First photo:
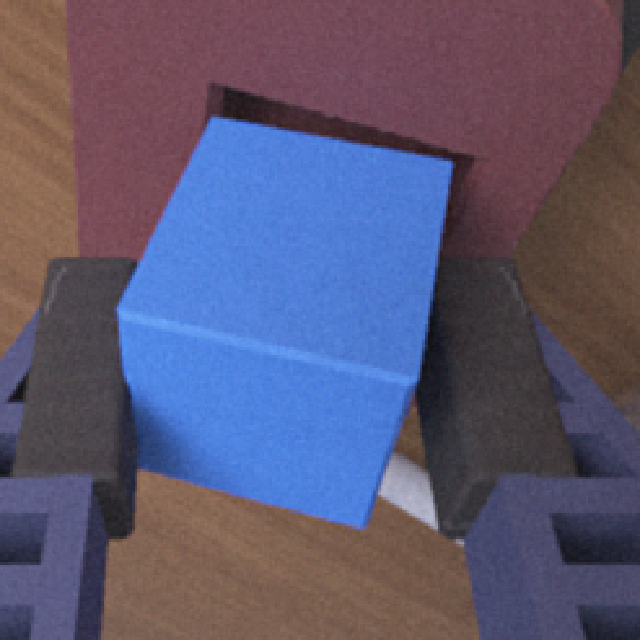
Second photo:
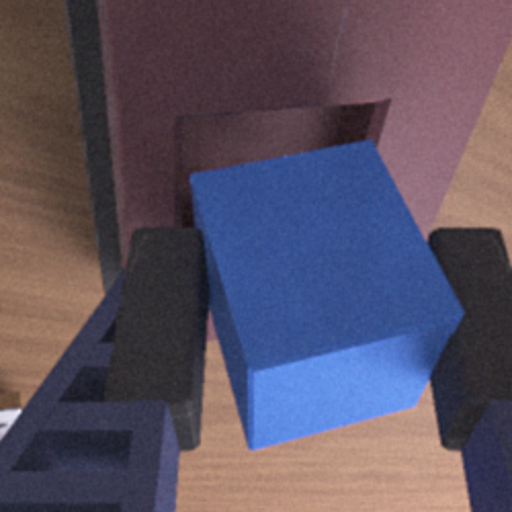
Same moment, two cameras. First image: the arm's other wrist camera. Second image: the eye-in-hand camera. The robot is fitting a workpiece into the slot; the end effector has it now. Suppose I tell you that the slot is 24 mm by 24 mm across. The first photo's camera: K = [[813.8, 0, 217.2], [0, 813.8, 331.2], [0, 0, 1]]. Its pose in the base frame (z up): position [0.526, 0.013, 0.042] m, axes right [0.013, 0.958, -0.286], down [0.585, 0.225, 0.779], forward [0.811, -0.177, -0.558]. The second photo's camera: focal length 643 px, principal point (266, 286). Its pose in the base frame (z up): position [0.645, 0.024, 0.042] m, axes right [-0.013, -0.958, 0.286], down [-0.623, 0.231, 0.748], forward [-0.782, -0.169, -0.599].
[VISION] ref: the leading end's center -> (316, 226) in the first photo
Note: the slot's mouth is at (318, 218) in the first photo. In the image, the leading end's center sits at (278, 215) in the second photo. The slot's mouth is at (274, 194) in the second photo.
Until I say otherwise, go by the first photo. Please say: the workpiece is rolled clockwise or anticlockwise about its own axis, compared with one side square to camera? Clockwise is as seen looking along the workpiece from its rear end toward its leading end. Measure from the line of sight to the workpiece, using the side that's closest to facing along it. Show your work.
Across its leading end, its midline runs from (216, 205) to (421, 247)
Square to the camera, that would run from (217, 197) to (417, 256)
So it's rolled about 6° anticlockwise
Answer: anticlockwise
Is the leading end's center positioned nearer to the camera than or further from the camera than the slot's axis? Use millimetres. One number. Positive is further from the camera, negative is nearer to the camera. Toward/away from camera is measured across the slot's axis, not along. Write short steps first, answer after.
The first photo: leading end at (316, 226), slot at (318, 218)
The second photo: leading end at (278, 215), slot at (274, 194)
Let g be the gap along the axis, d the offset away from the first photo's camera, and s the offset to the right in the first photo
s ≈ 0.1 mm
In the first photo it looks 0.8 mm out along the axis: 0.72 g + 0.69 d = 0.8
In the second photo it looks 2.7 mm out along the axis: 0.72 g - 0.64 d - 0.29 s = 2.7
Solving: g = 2.5 mm, d = -1.5 mm
Answer: -1.5
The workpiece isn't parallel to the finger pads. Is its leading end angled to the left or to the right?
right
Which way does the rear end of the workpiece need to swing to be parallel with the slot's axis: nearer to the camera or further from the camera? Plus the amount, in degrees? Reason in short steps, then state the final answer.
Leading end at (316, 226)
20 mm back along its center line: (269, 379)
If it were straight, that would be at (266, 390)
The difference has a component of 10.8 px nearer to the camera
At about 6.12 px/mm, that's 10.8 / 6.12 = 1.8 mm
Its rear end leans asin(1.8 / 20) = 5° that way, so its leading end points further from the camera
Answer: further, 5°
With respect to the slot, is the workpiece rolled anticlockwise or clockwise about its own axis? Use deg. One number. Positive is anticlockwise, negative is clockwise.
+7
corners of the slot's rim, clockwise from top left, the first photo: (220, 94), (474, 167), (397, 318), (198, 258)
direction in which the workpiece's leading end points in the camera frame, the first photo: [0.28, -0.73, 0.63]
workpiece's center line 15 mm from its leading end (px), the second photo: (315, 310)
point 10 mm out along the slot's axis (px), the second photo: (299, 248)
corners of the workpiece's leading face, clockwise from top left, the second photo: (193, 173), (365, 140), (344, 247), (204, 278)
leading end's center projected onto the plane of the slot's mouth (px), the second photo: (272, 202)
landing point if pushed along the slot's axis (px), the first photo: (322, 209)
